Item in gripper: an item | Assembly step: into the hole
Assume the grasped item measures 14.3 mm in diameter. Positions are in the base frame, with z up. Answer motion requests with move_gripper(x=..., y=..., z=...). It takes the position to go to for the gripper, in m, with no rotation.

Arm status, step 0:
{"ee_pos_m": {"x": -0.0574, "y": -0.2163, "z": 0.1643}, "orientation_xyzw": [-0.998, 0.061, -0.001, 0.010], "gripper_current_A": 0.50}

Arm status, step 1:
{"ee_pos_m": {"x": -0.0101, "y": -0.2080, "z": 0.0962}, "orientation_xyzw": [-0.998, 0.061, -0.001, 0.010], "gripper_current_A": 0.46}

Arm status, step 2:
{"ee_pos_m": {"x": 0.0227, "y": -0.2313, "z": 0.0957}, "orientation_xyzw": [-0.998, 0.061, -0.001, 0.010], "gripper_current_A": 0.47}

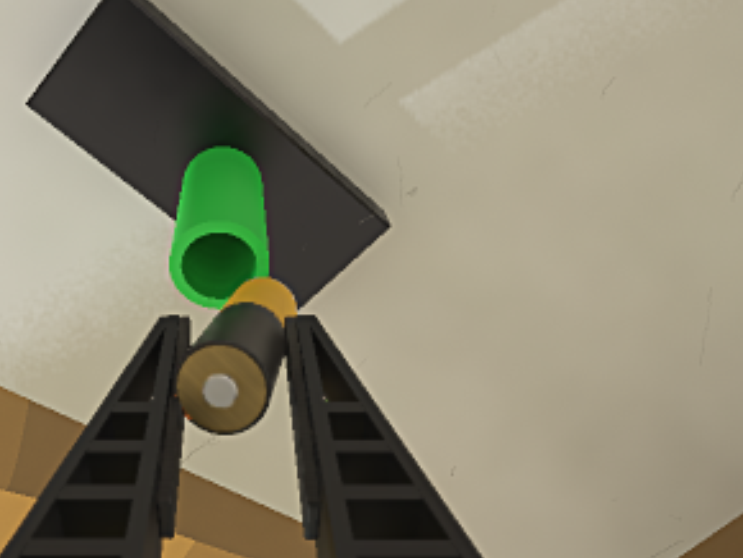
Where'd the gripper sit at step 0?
{"x": -0.0574, "y": -0.2163, "z": 0.1643}
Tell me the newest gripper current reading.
0.47 A
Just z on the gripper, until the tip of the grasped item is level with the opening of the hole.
move_gripper(x=0.0227, y=-0.2313, z=0.0864)
